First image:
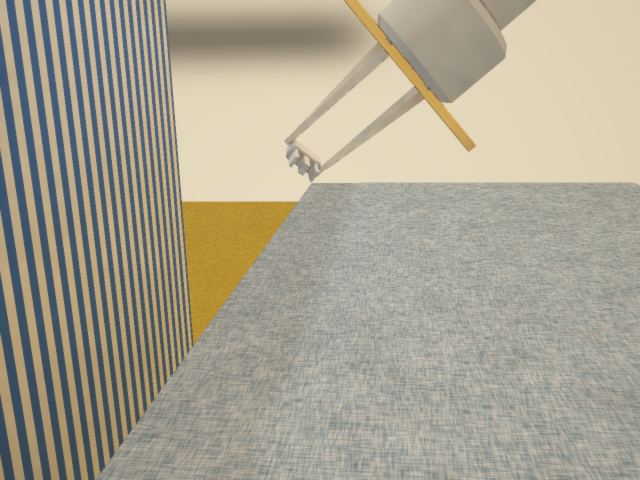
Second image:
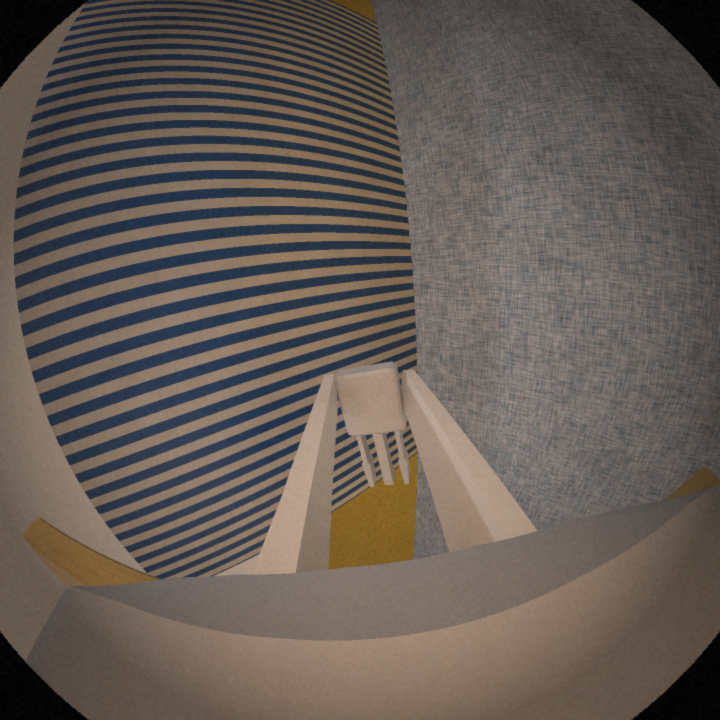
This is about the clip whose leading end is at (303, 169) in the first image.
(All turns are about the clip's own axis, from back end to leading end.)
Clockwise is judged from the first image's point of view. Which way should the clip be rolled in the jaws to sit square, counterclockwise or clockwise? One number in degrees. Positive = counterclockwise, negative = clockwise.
-12
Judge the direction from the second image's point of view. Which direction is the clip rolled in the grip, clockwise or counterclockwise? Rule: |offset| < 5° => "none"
clockwise
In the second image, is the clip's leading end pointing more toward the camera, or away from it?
away
